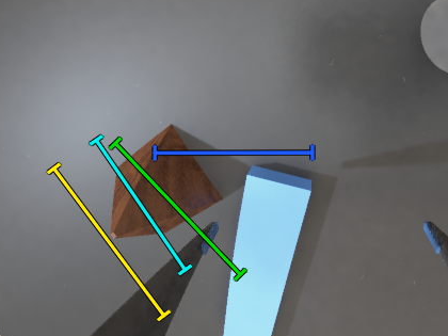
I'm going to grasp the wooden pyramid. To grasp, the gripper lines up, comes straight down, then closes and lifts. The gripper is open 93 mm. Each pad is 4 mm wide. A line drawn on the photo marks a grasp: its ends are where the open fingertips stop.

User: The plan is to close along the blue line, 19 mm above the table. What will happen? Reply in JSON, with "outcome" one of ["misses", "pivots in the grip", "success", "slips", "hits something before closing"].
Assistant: {"outcome": "hits something before closing"}
